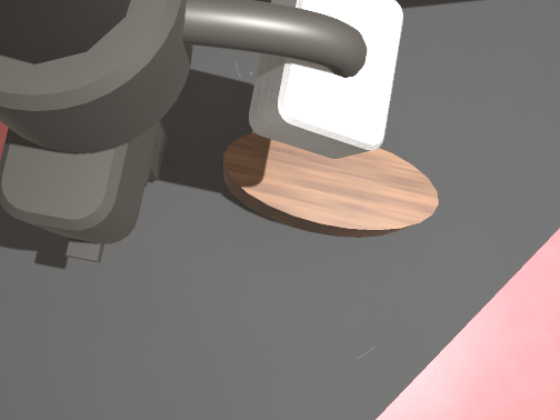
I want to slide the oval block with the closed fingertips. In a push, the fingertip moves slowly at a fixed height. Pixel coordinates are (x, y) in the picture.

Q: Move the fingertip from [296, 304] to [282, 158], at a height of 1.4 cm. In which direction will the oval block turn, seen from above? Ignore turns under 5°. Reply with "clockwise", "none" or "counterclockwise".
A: clockwise
